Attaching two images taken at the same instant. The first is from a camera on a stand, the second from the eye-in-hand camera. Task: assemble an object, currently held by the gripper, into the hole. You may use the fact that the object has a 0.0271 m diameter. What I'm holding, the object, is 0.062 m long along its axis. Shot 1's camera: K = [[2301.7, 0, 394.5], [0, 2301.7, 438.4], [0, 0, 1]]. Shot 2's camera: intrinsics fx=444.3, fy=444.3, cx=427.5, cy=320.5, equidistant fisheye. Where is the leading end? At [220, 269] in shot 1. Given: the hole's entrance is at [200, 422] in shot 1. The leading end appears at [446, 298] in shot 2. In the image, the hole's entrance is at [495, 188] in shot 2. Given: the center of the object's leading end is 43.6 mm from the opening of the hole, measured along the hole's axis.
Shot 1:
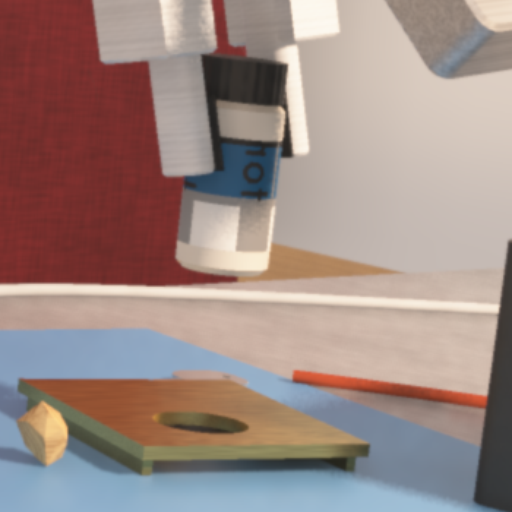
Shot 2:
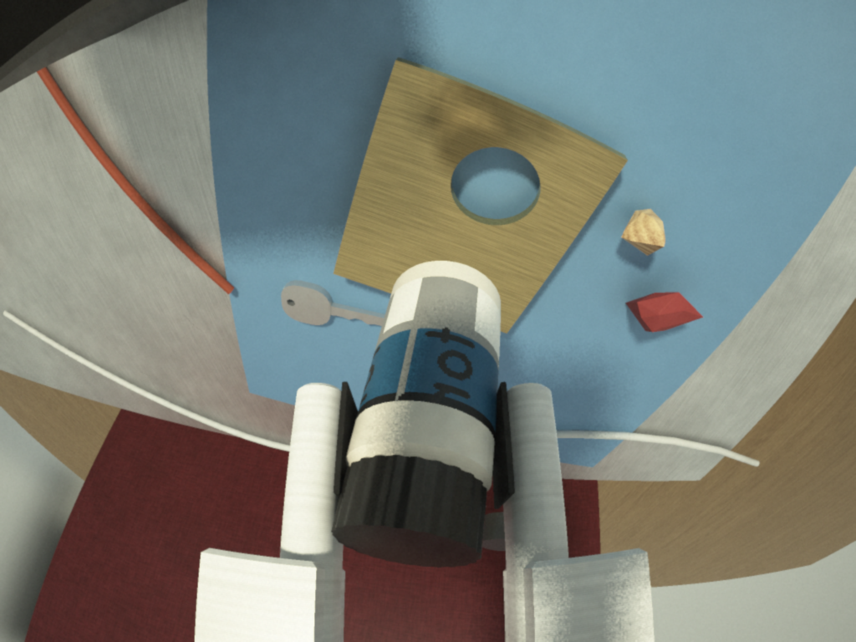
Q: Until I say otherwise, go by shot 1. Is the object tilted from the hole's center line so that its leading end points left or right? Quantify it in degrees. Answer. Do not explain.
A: 0°

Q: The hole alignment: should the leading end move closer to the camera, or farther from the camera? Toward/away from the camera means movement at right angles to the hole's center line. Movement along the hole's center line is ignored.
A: Closer

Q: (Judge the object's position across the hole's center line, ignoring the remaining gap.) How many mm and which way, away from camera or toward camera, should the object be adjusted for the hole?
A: 13.4 mm toward the camera.

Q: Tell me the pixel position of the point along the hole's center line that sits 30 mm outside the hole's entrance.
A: [211, 321]

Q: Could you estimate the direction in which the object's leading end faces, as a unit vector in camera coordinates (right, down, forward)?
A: [-0.12, 0.97, 0.20]

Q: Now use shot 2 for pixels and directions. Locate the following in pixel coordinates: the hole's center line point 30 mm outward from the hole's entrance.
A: [493, 243]

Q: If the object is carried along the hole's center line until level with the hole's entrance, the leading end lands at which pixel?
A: [460, 207]

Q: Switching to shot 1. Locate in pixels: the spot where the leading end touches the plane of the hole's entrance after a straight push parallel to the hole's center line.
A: [205, 413]
